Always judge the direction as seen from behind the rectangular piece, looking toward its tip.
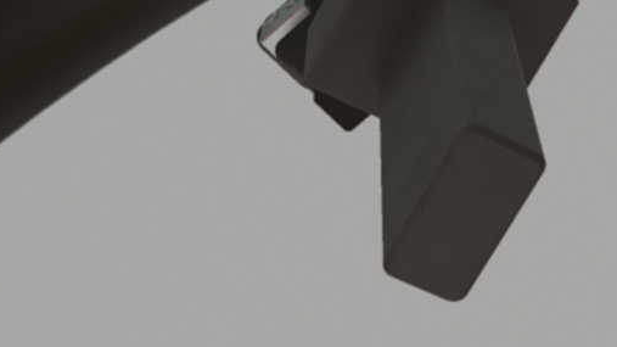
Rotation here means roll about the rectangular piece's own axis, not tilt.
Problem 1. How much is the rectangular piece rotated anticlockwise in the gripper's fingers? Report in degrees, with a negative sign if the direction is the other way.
-19
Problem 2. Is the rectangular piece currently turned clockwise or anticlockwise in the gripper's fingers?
Clockwise
